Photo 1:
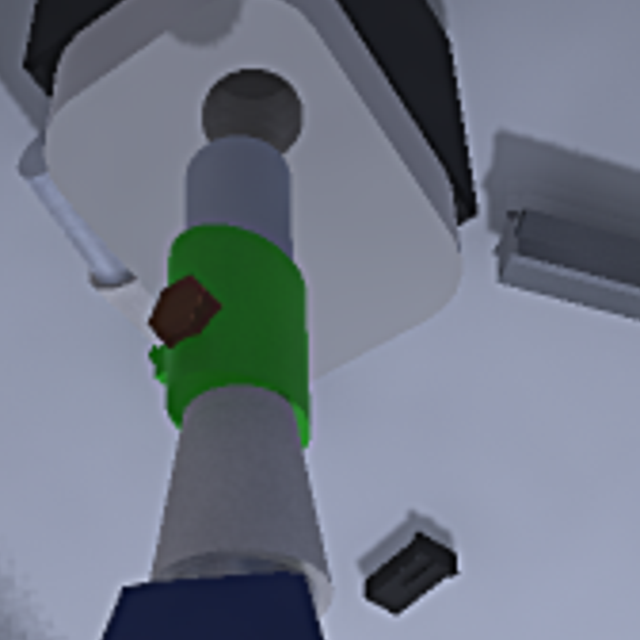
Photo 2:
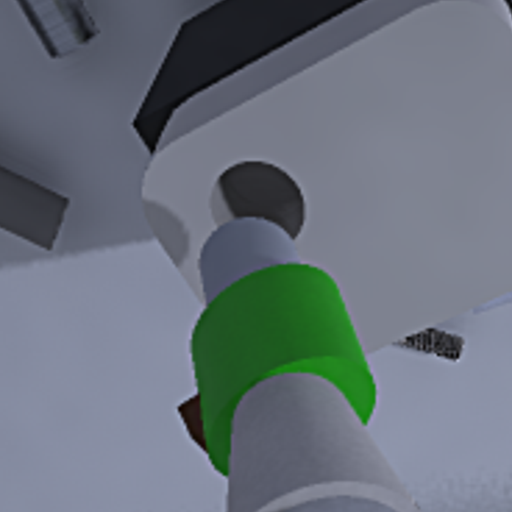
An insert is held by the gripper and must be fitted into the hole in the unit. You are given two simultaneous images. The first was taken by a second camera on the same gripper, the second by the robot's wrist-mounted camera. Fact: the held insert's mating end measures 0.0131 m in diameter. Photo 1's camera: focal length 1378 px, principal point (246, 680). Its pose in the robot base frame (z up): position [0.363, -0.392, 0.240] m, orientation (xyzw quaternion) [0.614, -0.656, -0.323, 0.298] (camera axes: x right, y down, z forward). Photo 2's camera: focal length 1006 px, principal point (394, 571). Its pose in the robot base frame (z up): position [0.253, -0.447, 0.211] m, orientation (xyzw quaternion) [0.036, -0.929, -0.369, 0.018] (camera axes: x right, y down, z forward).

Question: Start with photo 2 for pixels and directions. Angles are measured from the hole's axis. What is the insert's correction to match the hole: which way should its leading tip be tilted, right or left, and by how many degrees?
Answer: Right, 12 degrees
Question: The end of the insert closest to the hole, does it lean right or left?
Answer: It leans left.
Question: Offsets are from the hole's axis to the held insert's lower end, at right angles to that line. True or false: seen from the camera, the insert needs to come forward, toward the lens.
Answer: True
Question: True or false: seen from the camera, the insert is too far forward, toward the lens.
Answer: False
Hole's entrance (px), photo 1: (252, 117)
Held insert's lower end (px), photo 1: (238, 175)
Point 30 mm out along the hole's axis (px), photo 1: (251, 257)
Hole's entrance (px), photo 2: (257, 208)
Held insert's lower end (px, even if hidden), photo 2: (248, 262)
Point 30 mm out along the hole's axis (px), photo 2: (235, 314)
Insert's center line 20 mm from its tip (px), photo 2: (269, 341)
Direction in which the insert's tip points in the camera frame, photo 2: [-0.23, -0.68, 0.69]
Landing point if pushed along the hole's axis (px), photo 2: (257, 220)
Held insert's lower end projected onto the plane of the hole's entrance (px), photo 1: (239, 118)
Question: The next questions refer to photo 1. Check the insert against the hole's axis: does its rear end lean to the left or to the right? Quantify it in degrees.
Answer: 1° right
